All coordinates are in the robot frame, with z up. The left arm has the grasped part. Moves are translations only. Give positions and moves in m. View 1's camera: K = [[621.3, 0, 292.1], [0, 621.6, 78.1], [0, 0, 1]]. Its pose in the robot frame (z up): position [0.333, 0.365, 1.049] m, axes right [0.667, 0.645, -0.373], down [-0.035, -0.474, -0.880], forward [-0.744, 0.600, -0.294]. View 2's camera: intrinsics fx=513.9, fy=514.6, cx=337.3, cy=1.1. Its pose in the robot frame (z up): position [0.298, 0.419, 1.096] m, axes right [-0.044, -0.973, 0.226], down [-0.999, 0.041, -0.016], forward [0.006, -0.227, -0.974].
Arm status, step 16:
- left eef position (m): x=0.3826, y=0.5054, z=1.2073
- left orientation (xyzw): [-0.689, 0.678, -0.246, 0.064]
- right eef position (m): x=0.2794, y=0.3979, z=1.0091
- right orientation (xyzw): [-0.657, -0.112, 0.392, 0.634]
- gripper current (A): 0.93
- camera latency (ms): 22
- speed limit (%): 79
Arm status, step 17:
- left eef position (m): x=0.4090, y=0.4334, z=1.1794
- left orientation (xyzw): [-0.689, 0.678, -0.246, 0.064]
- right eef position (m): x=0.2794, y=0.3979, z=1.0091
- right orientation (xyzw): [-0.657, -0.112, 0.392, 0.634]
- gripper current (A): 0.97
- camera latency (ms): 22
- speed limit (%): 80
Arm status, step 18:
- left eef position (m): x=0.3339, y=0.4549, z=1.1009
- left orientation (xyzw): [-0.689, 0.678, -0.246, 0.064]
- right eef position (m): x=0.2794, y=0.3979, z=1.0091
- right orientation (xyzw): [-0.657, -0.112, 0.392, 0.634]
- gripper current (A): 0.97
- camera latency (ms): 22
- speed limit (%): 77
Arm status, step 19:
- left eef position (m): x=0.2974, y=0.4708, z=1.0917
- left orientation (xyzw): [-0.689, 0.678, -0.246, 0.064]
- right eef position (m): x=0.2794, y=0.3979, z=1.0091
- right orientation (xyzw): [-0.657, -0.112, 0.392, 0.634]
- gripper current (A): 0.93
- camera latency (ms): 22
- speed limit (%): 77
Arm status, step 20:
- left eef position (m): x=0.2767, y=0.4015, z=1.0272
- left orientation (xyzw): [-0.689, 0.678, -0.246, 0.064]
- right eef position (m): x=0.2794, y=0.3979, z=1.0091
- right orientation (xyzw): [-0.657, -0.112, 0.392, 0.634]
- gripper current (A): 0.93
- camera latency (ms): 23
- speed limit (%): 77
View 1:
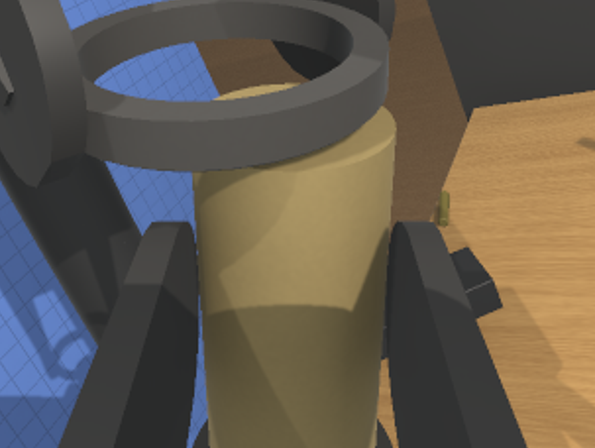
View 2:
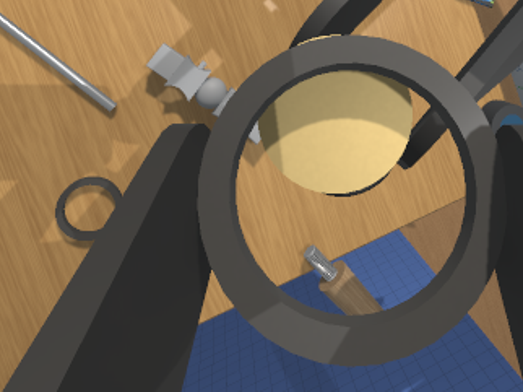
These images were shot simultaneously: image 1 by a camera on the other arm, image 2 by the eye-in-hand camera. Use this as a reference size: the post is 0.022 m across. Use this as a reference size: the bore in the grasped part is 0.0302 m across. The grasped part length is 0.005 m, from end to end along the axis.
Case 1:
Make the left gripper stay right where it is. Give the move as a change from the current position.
x=0.0000, y=0.0000, z=0.0000
